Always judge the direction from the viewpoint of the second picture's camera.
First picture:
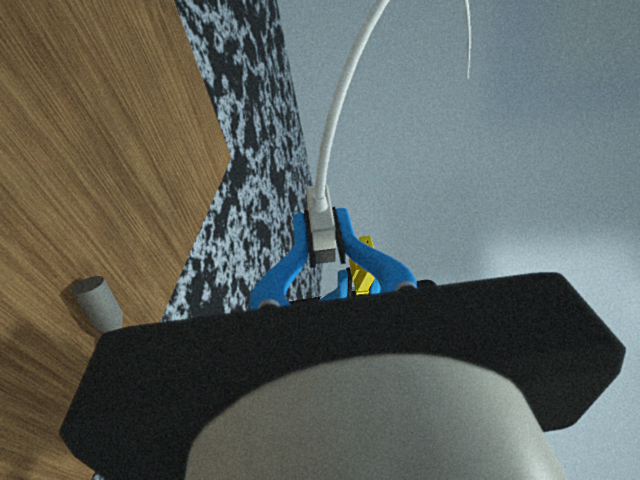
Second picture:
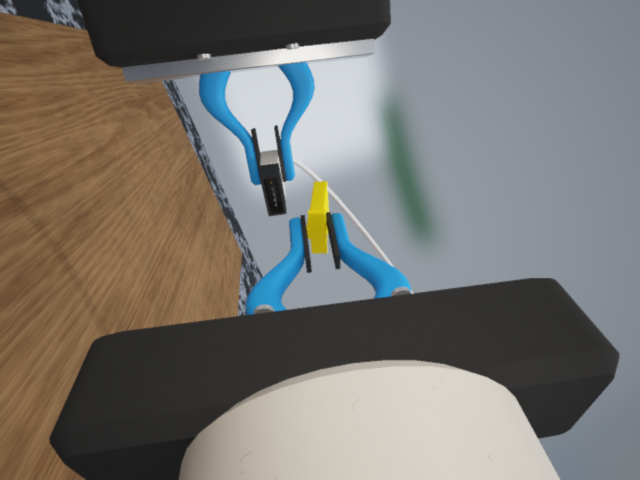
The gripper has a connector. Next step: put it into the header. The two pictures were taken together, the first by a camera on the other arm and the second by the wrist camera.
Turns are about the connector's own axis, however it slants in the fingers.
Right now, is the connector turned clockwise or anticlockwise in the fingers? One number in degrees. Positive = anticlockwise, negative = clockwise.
0
